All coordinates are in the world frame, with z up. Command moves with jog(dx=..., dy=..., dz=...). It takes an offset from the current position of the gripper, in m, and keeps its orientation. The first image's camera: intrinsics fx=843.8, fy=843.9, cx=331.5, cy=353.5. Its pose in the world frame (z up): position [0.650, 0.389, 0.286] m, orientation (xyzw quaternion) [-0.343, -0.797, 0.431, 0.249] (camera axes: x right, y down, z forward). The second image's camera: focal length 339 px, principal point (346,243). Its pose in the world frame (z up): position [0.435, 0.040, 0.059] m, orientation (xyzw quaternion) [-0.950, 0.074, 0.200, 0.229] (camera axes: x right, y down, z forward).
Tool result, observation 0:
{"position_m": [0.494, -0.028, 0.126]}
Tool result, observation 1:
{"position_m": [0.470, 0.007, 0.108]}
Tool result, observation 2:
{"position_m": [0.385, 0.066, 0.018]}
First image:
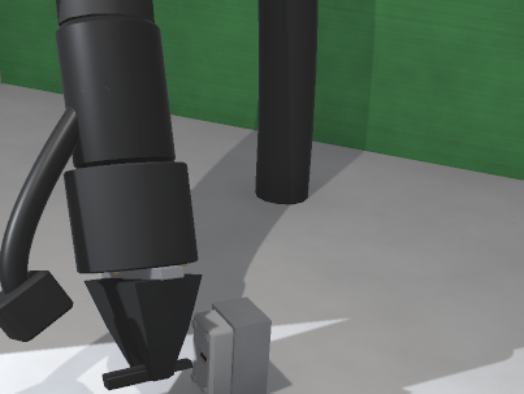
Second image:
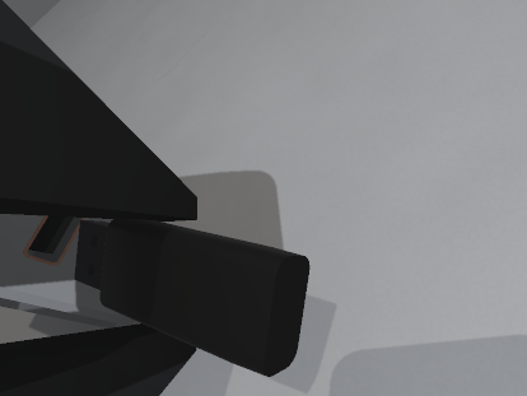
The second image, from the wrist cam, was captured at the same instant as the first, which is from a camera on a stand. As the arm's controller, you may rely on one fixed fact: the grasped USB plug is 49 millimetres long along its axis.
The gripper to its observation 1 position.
jog(dx=0.085, dy=-0.059, dz=0.090)
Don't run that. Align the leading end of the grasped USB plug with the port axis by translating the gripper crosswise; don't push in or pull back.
jog(dx=0.001, dy=0.002, dz=0.004)
